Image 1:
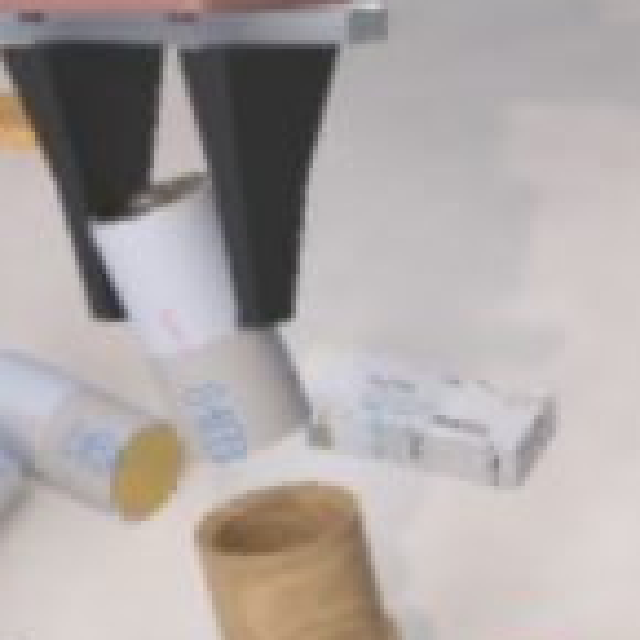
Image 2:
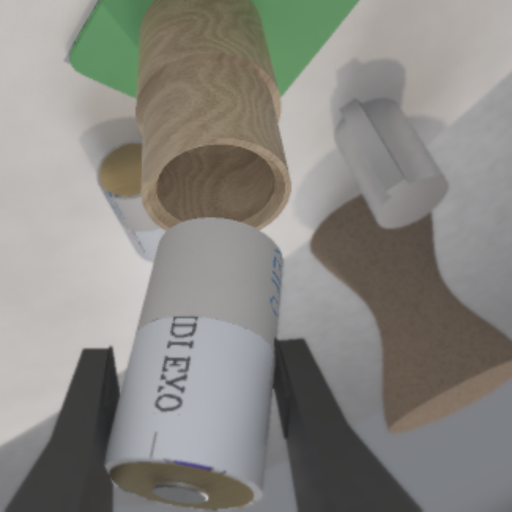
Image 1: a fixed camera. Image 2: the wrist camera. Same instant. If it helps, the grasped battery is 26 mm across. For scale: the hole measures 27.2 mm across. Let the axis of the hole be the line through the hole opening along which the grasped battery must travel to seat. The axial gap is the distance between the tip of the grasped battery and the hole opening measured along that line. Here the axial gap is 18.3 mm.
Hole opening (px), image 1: [276, 519]
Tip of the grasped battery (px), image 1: [253, 435]
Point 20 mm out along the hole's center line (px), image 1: [253, 428]
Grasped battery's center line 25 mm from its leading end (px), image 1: [203, 319]
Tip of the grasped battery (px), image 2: [220, 258]
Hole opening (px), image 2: [216, 194]
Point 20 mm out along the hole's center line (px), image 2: [223, 264]
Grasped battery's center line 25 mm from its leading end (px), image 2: [202, 362]
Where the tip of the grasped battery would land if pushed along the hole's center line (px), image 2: [214, 194]
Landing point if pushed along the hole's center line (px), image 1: [274, 519]
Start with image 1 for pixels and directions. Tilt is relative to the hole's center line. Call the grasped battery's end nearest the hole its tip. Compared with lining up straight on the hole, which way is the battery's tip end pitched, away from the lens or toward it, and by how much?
Toward the lens, 7°
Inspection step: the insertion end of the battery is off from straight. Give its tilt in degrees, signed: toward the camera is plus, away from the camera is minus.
7°
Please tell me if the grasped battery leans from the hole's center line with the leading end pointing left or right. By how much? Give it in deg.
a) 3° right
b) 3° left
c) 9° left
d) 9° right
d
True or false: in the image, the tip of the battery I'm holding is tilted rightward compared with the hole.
True
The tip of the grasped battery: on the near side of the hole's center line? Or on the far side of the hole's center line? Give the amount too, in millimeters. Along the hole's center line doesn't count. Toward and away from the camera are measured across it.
0.4 mm to the far side
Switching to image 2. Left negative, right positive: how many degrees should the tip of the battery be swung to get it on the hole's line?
-12°
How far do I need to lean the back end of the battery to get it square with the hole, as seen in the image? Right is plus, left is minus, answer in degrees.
12°
